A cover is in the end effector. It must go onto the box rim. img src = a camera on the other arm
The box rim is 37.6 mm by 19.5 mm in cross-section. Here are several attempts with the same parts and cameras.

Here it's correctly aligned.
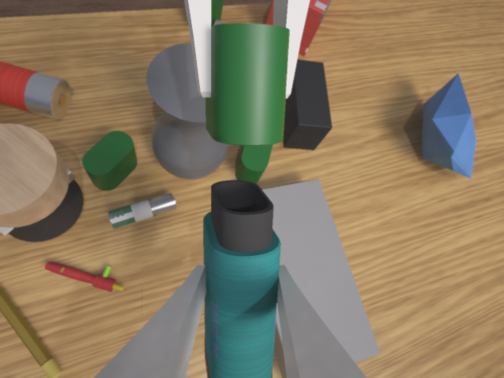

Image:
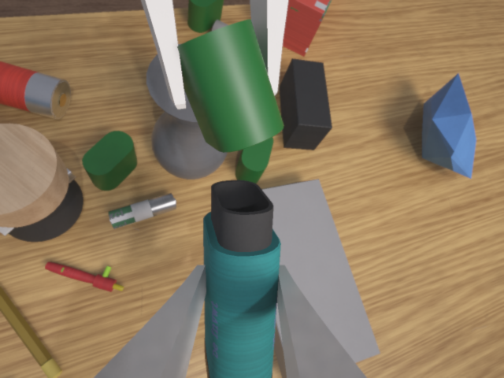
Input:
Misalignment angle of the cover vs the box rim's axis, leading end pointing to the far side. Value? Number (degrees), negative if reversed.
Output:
4

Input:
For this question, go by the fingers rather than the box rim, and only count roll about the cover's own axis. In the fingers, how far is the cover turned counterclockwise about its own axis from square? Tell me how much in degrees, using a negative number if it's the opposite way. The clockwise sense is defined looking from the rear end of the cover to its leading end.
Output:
0

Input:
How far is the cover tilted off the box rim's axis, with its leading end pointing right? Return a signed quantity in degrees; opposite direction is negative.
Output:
21

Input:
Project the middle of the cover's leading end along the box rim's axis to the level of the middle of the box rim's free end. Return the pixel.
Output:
(240, 195)

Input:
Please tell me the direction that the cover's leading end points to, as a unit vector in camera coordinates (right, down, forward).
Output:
[0.33, 0.87, 0.37]

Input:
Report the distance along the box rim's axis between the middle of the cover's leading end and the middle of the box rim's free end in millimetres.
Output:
22.7 mm

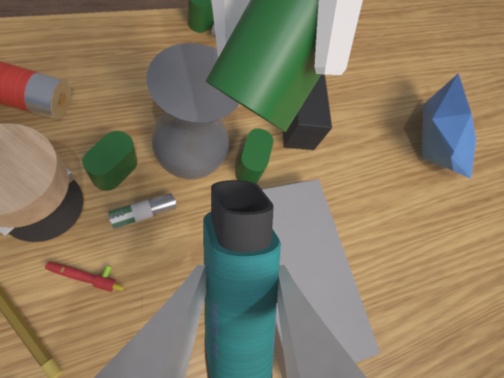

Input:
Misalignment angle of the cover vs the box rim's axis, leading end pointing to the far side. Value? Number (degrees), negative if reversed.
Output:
-6

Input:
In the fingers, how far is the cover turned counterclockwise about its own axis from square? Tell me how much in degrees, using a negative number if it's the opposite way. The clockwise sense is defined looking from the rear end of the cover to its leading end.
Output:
22

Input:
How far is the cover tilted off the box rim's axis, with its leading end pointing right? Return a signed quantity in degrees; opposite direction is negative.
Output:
-30

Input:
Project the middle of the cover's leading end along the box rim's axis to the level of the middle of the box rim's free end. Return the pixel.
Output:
(246, 202)

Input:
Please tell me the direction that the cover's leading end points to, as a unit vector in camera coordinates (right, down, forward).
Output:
[-0.52, 0.83, 0.18]

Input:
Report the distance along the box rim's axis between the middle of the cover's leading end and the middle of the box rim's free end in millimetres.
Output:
32.1 mm

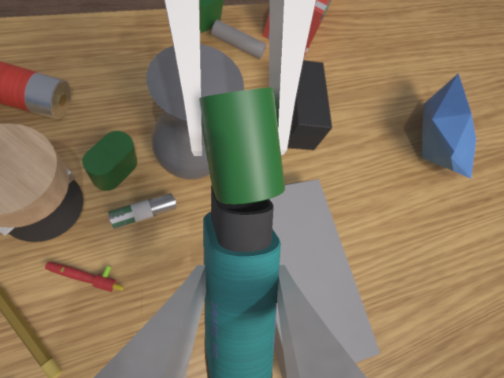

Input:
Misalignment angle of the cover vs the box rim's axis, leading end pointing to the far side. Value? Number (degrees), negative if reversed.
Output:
-5

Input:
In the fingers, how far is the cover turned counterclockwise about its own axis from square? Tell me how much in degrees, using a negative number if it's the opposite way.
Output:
0

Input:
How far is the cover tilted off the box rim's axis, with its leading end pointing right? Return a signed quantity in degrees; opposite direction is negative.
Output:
10

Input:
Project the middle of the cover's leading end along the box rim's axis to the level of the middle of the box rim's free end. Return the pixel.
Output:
(245, 198)

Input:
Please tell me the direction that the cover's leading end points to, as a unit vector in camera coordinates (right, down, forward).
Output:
[0.14, 0.96, 0.24]

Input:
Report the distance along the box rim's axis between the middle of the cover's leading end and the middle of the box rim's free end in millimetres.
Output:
4.0 mm

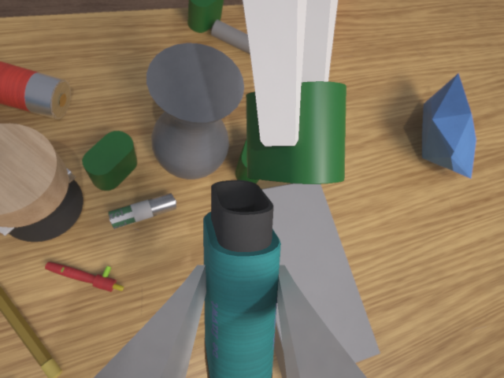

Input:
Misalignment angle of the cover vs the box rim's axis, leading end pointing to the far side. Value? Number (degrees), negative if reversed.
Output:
-11

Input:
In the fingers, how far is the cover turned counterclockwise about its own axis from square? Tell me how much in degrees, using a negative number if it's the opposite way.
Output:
-27

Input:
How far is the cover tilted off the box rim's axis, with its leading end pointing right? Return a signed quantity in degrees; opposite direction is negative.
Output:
3

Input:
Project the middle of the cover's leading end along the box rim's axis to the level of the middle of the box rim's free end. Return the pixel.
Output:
(291, 192)

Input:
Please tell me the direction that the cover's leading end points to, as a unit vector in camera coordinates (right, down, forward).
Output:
[0.02, 0.99, 0.13]

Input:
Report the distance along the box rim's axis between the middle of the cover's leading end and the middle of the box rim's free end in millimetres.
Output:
5.5 mm

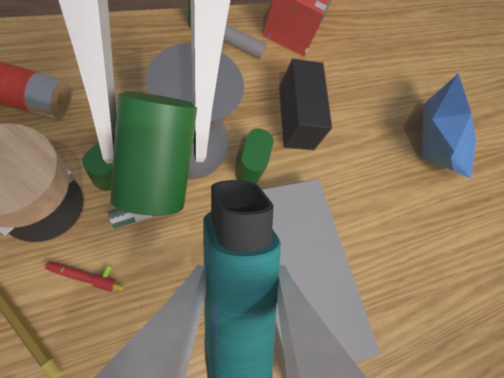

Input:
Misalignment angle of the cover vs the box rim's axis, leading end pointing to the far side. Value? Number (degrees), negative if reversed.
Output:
-2

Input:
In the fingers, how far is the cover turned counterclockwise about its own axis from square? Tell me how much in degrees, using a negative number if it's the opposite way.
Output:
0

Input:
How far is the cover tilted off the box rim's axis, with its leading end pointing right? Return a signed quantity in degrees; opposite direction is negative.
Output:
-9

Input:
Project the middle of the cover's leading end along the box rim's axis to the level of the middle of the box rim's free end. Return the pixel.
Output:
(150, 199)

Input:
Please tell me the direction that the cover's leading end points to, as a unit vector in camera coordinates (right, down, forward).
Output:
[-0.18, 0.95, 0.27]

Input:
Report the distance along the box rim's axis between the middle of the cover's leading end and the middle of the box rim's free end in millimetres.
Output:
2.1 mm

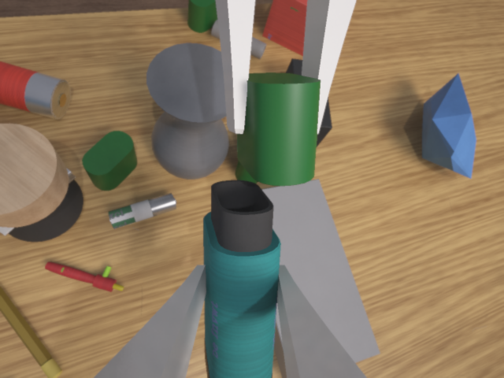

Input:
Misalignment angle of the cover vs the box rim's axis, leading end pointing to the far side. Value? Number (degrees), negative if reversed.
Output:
5

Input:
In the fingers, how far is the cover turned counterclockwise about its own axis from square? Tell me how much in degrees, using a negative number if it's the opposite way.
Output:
1

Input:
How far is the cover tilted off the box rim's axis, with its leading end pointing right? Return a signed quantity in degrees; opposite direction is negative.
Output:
2

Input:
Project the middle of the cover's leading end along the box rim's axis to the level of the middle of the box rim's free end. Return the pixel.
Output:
(272, 189)

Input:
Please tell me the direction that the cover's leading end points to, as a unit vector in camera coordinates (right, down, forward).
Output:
[0.01, 0.92, 0.40]

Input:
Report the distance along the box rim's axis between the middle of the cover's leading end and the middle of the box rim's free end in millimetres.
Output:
9.6 mm
